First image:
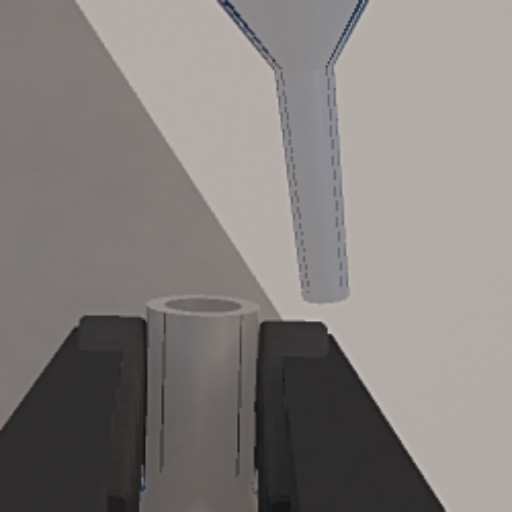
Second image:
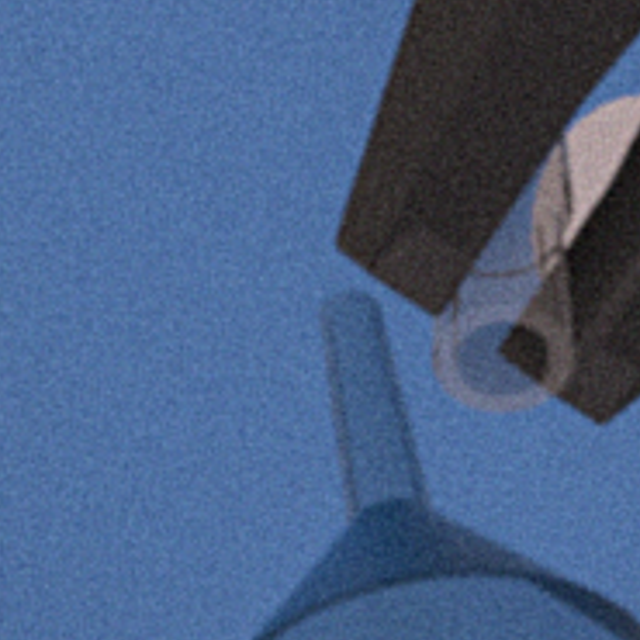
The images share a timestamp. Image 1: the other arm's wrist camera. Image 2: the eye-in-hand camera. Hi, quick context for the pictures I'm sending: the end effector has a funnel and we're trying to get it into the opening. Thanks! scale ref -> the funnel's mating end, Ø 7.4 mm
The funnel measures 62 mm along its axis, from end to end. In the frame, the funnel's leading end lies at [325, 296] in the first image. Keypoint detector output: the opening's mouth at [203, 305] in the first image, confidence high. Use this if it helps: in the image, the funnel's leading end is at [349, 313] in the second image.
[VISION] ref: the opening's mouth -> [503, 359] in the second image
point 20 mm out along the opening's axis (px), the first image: [207, 143]
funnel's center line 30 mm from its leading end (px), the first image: [303, 64]
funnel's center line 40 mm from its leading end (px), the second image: [411, 623]
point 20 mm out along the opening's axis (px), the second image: [510, 501]
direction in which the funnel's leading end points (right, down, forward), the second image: [-0.15, -0.61, 0.78]
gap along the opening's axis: 0.6 mm
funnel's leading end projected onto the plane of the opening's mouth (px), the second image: [350, 309]
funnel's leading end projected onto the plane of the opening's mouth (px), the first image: [325, 301]
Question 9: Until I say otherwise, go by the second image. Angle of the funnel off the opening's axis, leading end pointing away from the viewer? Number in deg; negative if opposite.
0
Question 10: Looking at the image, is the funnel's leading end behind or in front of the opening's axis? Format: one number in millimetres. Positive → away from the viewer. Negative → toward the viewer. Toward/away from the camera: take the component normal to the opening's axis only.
-6.3
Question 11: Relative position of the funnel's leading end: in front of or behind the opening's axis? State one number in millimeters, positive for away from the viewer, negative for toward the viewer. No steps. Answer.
-6.3
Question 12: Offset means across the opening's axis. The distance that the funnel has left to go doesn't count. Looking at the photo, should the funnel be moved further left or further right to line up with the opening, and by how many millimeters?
Further right, 15.1 mm
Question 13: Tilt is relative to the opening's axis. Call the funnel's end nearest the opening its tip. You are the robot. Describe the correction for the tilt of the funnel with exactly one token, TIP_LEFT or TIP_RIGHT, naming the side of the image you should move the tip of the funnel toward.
TIP_RIGHT
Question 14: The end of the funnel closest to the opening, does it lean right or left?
It leans left.
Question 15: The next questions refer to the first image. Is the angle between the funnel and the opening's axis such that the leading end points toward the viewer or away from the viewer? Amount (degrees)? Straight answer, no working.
away, 6°
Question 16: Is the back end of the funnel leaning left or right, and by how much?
Left, 7°
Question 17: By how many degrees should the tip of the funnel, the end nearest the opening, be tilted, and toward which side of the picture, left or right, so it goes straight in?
7° to the left
